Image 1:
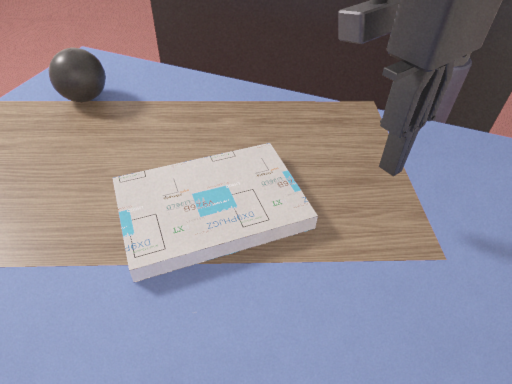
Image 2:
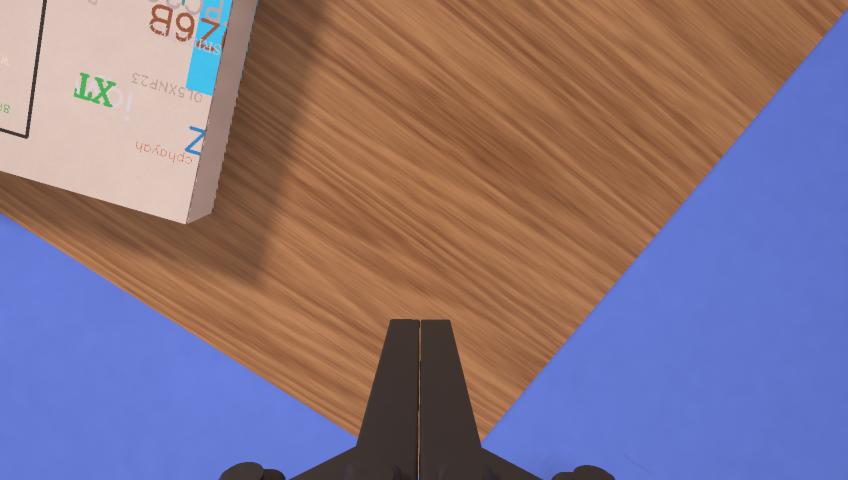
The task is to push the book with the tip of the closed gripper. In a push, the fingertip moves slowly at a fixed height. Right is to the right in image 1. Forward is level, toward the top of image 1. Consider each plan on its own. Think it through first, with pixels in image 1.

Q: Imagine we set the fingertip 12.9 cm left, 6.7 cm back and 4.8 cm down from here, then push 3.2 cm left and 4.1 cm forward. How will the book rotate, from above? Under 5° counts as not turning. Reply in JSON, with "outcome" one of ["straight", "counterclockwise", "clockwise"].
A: Center of mass: [211, 202]
Path: [256, 253] to [224, 219]
Looking along the push, its line passes 0.4 cm left of the center of mass.
That leaves almost no lever to turn it.
Answer: {"outcome": "straight"}

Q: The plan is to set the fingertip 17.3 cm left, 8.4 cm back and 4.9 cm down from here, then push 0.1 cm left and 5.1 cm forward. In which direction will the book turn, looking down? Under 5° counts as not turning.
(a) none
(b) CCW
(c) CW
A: Center of mass: [211, 202]
Path: [206, 268] to [210, 224]
Looking along the push, its line passes 0.1 cm right of the center of mass.
That leaves almost no lever to turn it.
Answer: a

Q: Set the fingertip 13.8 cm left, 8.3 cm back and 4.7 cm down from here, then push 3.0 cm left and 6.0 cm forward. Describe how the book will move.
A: Center of mass: [211, 202]
Path: [245, 267] to [217, 216]
Looking along the push, its line passes 0.3 cm left of the center of mass.
That leaves almost no lever to turn it.
Answer: It slides along with almost no turn.

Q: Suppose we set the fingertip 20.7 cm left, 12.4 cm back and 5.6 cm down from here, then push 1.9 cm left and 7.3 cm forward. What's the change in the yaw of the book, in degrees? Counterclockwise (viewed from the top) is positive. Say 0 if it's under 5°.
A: Center of mass: [211, 202]
Path: [162, 313] to [156, 242]
Looking along the push, its line passes 6.1 cm left of the center of mass.
Pushing on the left turns it clockwise.
Answer: -17

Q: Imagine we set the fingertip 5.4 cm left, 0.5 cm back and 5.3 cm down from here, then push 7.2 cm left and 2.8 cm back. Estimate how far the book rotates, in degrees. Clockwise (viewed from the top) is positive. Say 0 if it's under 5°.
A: Center of mass: [211, 202]
Path: [327, 208] to [258, 228]
Looking along the push, its line passes 4.9 cm left of the center of mass.
Pushing on the left turns it clockwise.
Answer: 17

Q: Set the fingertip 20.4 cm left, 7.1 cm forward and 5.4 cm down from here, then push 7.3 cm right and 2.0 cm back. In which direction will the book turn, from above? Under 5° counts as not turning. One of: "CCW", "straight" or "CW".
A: Center of mass: [211, 202]
Path: [192, 159] to [253, 172]
Looking along the push, its line passes 6.1 cm left of the center of mass.
Pushing on the left turns it clockwise.
Answer: CW
